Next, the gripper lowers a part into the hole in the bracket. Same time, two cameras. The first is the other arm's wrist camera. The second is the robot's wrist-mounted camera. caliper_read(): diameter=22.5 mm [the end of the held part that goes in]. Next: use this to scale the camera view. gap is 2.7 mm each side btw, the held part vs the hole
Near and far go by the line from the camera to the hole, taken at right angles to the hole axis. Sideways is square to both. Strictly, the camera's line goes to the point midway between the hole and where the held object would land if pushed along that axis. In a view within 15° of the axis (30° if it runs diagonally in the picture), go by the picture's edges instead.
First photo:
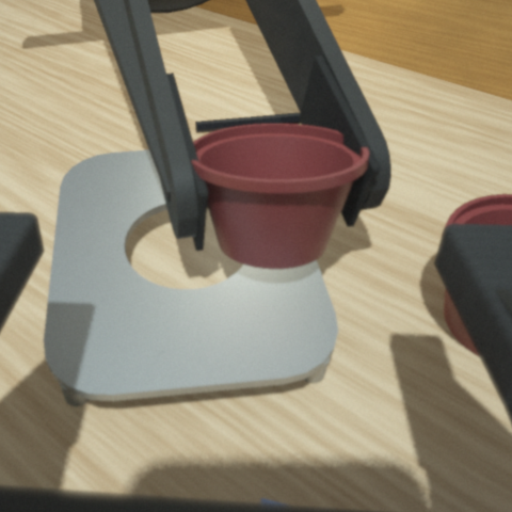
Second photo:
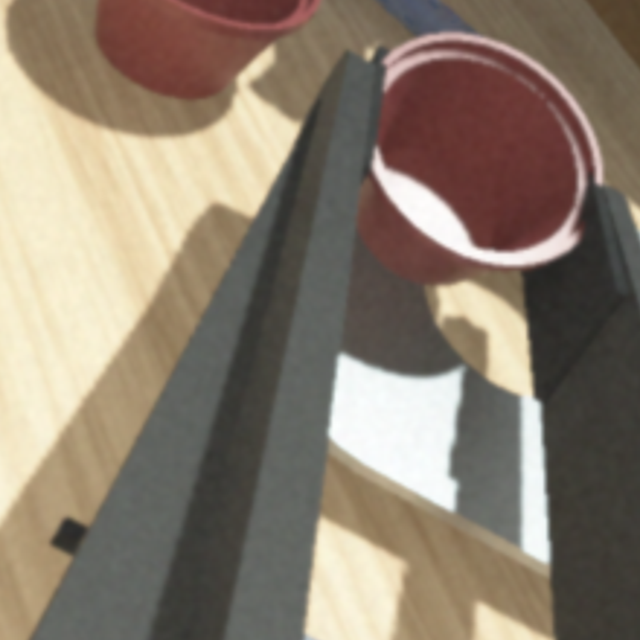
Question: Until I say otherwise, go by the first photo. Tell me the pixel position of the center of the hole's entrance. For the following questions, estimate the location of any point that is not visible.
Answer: (187, 241)
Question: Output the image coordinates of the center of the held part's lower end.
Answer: (271, 242)
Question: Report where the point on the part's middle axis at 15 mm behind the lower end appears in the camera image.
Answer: (274, 175)
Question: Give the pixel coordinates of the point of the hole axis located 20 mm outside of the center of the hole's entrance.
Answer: (185, 168)
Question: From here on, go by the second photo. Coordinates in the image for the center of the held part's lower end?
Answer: (425, 213)
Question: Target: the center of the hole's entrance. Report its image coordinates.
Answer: (511, 313)
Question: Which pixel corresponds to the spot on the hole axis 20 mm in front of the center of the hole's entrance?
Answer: (588, 223)
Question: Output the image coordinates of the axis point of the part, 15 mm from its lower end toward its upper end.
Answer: (469, 163)
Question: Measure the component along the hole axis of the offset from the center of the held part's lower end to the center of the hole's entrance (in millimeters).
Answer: 3.3
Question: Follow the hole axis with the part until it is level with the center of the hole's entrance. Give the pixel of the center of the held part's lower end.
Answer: (415, 228)
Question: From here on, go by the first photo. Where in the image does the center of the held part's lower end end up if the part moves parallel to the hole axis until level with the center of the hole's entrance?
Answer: (270, 252)
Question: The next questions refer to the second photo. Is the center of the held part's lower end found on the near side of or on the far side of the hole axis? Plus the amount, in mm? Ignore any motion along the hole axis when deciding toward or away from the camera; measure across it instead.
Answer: 1.1 mm to the far side
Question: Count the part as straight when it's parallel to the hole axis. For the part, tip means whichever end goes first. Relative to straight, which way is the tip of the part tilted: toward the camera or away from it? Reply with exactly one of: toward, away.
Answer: away
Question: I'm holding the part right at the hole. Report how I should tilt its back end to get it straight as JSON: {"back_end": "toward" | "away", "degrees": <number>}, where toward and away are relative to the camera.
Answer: {"back_end": "away", "degrees": 16}
